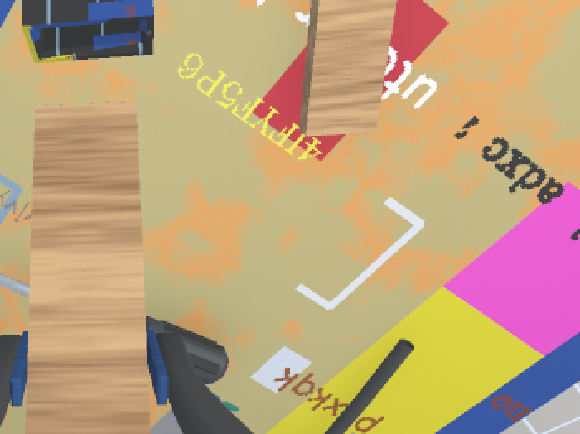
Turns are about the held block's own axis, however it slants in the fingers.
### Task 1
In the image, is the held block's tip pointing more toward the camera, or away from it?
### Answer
Away
